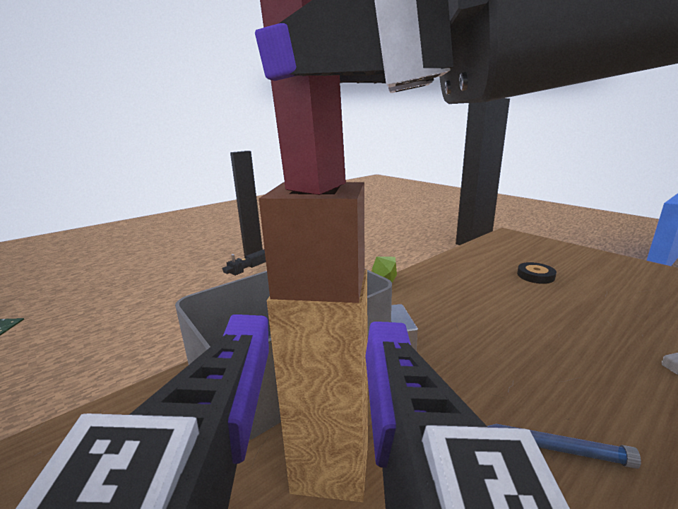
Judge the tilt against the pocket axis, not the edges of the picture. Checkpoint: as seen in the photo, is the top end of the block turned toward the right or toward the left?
left

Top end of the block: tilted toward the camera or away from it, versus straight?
Toward

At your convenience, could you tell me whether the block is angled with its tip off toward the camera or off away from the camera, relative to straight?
Away
